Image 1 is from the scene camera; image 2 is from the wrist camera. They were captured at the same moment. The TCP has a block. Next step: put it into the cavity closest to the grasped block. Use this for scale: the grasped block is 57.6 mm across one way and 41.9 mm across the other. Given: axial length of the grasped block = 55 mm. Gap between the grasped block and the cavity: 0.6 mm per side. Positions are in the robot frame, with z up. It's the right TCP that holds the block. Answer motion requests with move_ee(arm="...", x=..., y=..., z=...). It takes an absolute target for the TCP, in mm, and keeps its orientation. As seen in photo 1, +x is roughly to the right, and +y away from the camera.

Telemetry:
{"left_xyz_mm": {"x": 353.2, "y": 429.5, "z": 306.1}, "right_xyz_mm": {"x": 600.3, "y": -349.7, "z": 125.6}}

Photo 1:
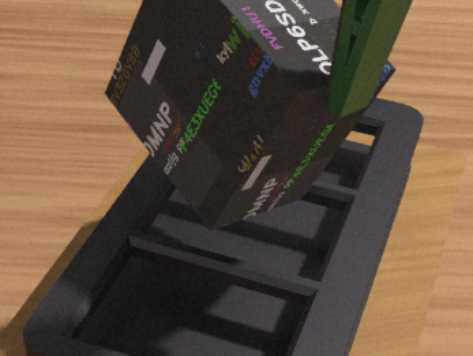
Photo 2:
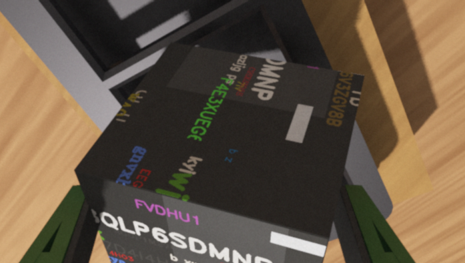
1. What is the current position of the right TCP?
{"x": 600.3, "y": -349.7, "z": 125.6}
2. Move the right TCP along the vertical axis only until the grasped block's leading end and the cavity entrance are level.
move_ee(arm="right", x=600.3, y=-349.7, z=105.6)
